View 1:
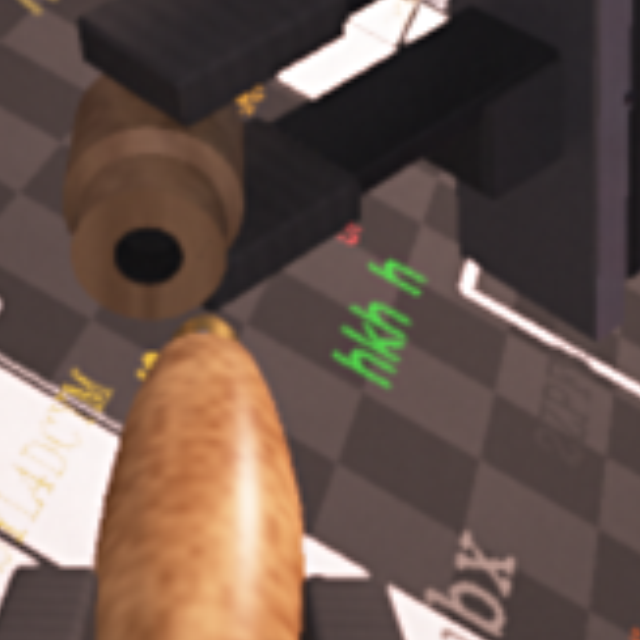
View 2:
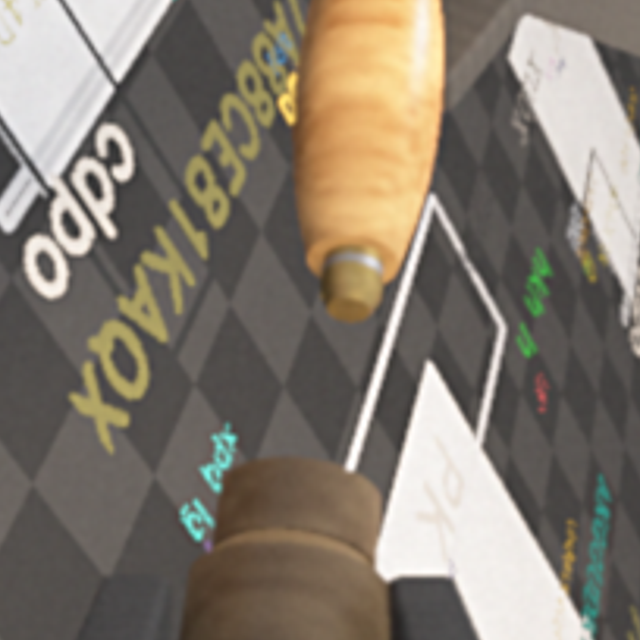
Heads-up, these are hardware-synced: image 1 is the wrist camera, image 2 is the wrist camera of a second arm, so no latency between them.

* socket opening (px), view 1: [148, 256]
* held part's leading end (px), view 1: [205, 334]
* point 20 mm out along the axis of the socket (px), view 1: [137, 398]
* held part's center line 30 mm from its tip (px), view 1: [198, 608]
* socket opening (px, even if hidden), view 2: [300, 497]
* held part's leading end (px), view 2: [349, 310]
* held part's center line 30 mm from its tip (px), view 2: [369, 67]
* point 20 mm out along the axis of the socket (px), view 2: [320, 305]
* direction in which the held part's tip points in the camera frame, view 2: [-0.10, 0.77, -0.63]
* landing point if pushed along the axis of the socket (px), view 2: [334, 467]
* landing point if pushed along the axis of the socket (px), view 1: [208, 226]
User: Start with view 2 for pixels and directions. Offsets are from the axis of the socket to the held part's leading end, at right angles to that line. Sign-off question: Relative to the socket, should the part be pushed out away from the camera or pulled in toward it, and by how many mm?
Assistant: Out away from the camera, 6 mm
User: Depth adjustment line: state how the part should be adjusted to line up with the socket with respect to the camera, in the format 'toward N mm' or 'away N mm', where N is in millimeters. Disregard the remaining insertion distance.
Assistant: away 6 mm
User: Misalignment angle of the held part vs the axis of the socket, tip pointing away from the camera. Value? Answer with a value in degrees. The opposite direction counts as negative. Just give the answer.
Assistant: +0.1
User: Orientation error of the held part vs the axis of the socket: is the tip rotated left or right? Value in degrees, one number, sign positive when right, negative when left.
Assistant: +0.3
